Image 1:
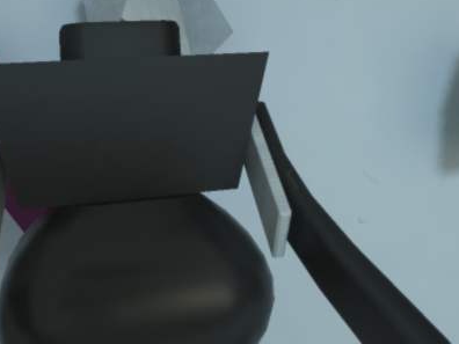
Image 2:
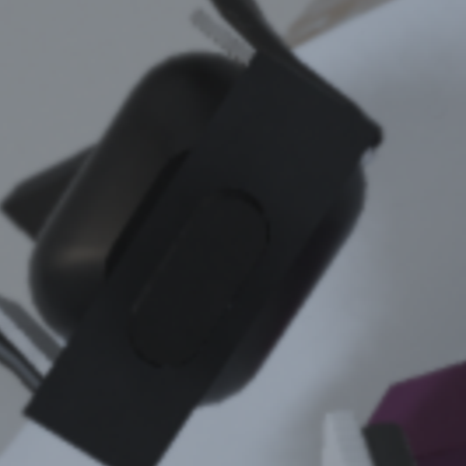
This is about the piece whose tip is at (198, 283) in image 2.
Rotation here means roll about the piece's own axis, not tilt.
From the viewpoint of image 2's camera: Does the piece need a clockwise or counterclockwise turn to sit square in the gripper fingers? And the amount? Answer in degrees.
Clockwise, 6°
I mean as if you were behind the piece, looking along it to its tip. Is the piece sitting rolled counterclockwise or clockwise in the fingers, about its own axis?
Clockwise
